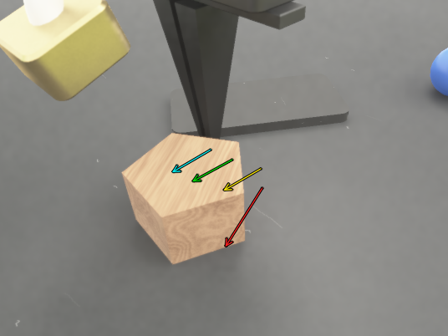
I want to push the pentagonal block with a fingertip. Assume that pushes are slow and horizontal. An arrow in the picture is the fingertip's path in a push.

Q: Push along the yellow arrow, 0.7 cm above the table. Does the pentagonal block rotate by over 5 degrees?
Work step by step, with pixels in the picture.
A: The push goes from (260, 168) to (224, 189).
In the picture, it goes mostly left.
The center of mass is at (191, 193). Projected to the push's height, it's at (193, 208).
The push's line passes through the center of mass.
Pushing left, through the center of mass, slides it with almost no turn.
Answer: No.
